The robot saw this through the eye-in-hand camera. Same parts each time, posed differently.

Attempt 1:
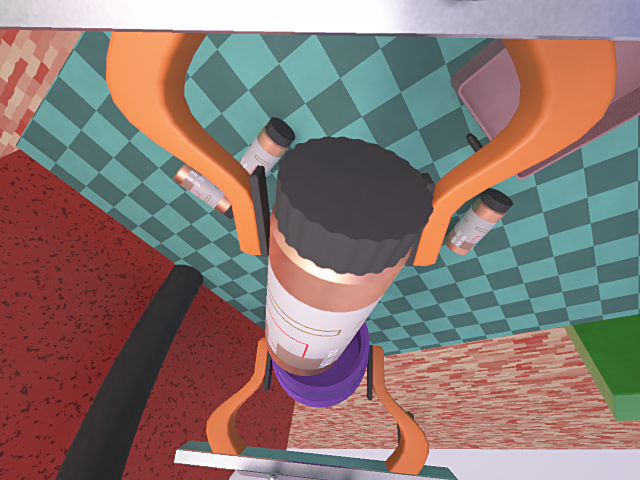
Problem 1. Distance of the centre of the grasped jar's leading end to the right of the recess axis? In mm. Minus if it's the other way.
-7.1
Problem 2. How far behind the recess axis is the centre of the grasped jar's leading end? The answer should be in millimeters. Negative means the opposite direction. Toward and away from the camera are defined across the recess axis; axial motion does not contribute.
-0.1
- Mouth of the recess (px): (319, 336)
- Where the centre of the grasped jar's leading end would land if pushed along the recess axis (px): (305, 337)
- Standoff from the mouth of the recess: 4.1 mm

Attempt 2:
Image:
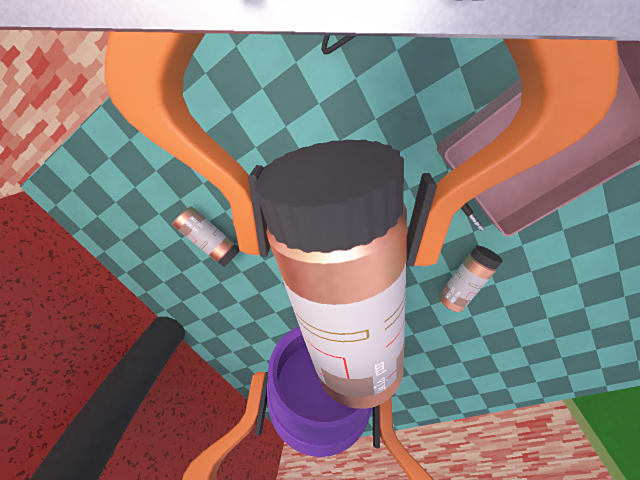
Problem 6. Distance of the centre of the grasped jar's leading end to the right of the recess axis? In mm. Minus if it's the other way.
15.8
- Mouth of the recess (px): (322, 366)
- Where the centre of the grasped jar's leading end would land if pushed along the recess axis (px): (358, 368)
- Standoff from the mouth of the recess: 3.9 mm

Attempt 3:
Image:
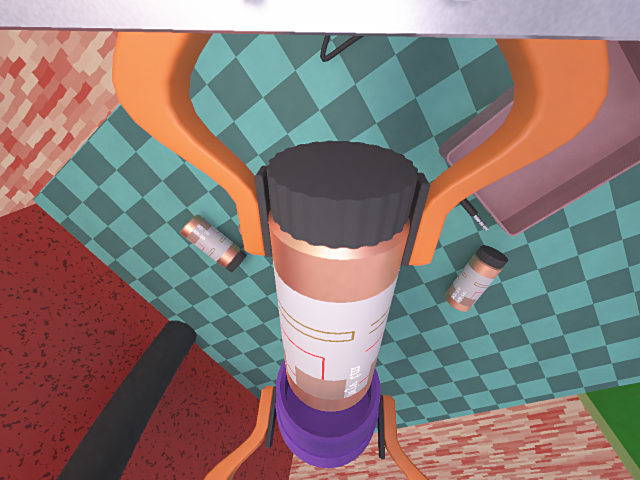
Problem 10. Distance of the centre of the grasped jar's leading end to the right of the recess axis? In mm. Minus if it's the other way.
0.0
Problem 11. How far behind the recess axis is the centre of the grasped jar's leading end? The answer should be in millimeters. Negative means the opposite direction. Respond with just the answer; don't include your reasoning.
0.0
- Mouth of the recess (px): (328, 381)
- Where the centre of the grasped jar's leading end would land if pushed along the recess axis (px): (328, 381)
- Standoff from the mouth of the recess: 13.3 mm

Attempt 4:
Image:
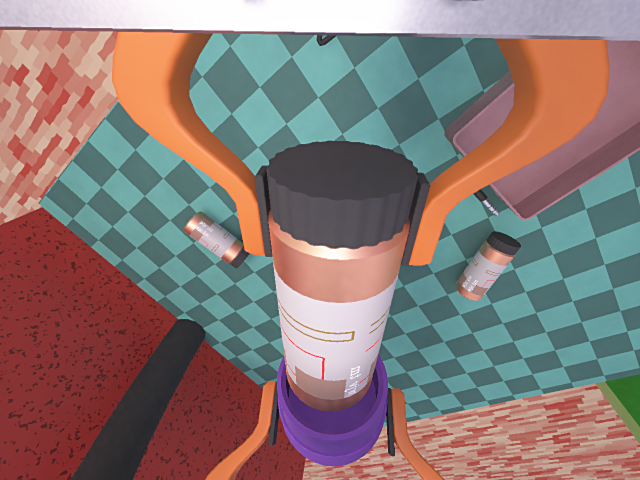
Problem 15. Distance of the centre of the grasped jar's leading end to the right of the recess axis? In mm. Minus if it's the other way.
-1.1
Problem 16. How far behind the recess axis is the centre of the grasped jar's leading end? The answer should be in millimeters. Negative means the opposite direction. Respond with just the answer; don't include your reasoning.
2.1
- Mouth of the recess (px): (331, 375)
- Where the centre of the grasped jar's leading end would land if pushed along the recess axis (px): (329, 370)
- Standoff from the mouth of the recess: 3.3 mm

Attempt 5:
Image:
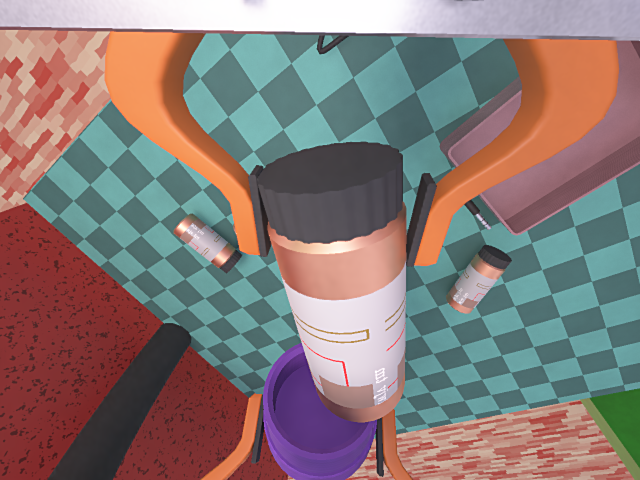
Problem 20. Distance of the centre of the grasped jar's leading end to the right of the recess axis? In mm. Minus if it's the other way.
15.4
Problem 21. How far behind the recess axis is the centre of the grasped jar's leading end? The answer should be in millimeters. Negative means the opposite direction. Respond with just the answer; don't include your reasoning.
6.2
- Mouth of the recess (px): (320, 389)
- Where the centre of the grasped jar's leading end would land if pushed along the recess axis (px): (357, 381)
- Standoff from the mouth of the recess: 4.6 mm

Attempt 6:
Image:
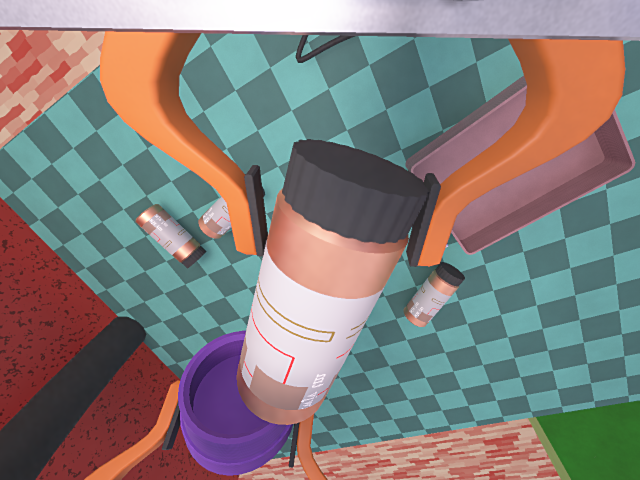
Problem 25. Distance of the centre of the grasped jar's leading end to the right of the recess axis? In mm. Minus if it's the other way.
17.4
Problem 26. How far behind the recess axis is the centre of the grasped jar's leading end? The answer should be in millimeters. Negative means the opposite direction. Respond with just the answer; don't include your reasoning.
-4.6
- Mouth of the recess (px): (240, 378)
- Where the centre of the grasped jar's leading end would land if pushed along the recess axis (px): (281, 385)
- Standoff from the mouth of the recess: 5.8 mm

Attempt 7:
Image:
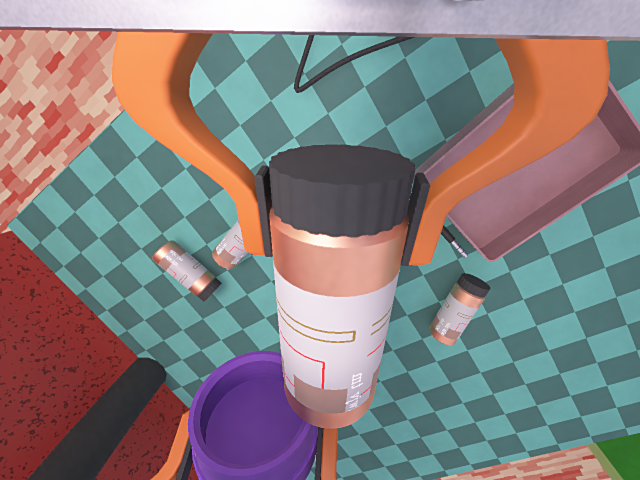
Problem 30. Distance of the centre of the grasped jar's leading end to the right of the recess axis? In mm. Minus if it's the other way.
30.8
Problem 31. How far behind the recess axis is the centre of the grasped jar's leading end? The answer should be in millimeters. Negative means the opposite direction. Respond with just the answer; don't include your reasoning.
4.3
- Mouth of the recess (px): (254, 401)
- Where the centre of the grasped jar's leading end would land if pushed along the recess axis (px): (329, 384)
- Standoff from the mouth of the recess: 1.3 mm

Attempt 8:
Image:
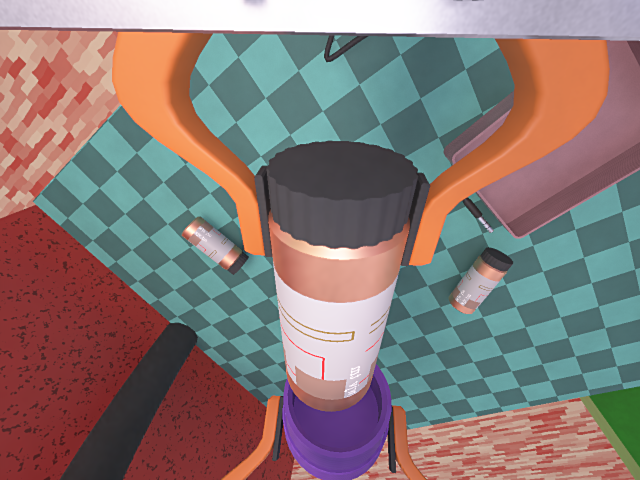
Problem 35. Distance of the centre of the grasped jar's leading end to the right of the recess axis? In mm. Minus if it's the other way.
-4.6
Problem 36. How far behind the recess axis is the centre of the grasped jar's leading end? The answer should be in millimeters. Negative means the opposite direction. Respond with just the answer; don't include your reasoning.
4.5
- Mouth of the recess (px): (337, 392)
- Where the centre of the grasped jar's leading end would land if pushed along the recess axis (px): (328, 381)
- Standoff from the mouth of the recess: 13.1 mm
